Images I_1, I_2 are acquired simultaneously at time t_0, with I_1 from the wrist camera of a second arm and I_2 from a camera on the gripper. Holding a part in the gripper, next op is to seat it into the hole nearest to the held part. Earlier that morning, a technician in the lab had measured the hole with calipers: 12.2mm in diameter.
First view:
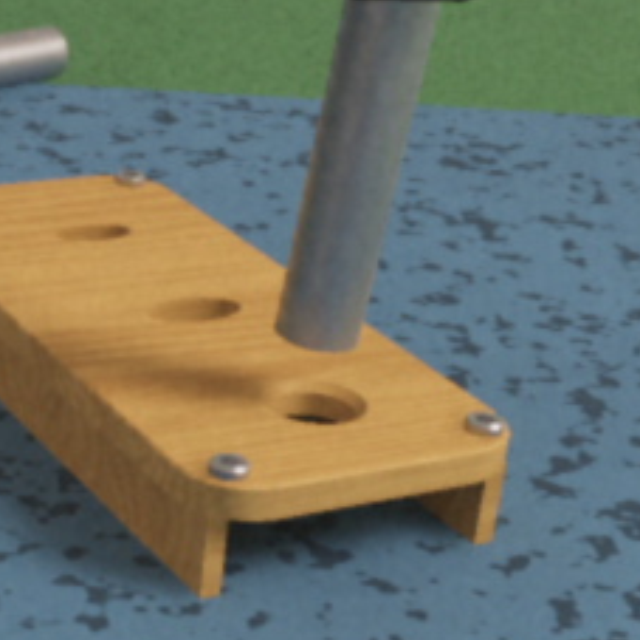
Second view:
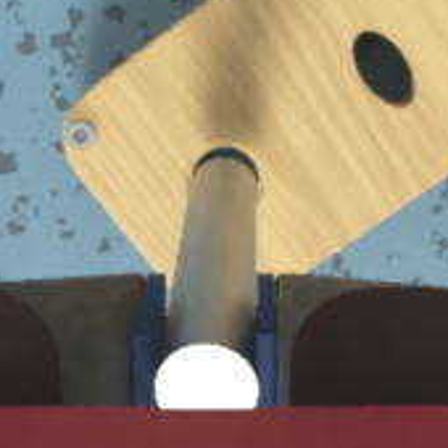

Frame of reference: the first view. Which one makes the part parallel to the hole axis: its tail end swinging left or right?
Left
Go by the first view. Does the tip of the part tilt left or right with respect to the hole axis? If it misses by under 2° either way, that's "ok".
Left
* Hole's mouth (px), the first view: (314, 401)
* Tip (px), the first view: (315, 334)
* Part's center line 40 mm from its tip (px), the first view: (382, 40)
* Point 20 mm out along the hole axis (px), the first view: (332, 263)
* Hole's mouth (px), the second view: (225, 181)
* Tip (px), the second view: (223, 190)
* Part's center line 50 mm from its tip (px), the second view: (210, 329)
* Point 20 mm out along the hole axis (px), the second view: (221, 213)
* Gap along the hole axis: 9.7 mm
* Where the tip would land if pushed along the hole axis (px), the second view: (225, 175)
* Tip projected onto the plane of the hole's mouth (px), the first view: (307, 400)
